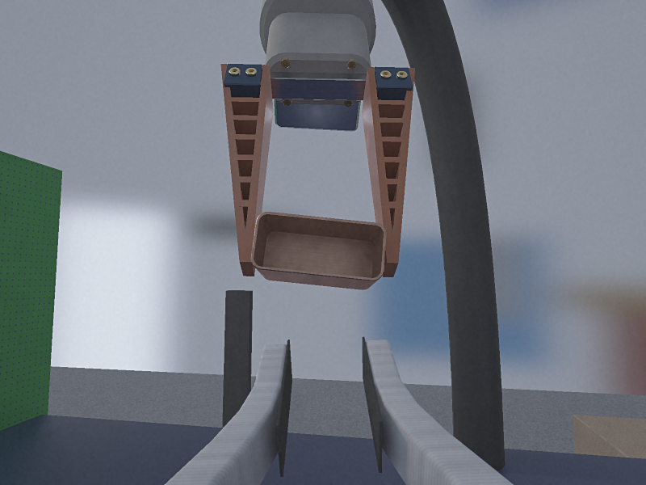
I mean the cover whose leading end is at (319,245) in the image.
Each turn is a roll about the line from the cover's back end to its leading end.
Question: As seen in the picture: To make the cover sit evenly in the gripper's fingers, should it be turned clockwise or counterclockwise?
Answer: Counterclockwise
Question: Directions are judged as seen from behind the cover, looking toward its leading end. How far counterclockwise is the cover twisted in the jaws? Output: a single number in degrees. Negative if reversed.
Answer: 6
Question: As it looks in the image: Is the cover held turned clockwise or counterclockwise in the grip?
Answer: Clockwise
